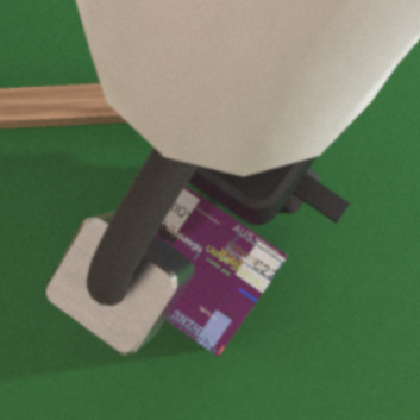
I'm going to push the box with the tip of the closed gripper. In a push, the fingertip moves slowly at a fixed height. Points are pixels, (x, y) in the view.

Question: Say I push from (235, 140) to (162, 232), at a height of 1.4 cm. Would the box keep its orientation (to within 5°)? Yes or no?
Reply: No

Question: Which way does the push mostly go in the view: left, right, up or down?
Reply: down
